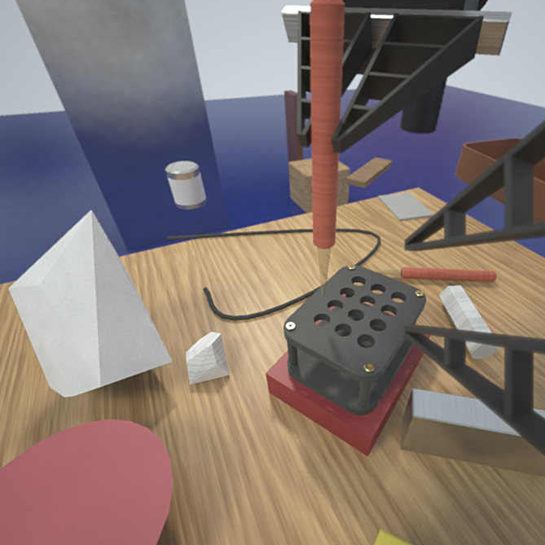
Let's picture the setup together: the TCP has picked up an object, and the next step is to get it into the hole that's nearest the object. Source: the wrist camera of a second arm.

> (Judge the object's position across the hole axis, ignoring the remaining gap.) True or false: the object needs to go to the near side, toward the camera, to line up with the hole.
True
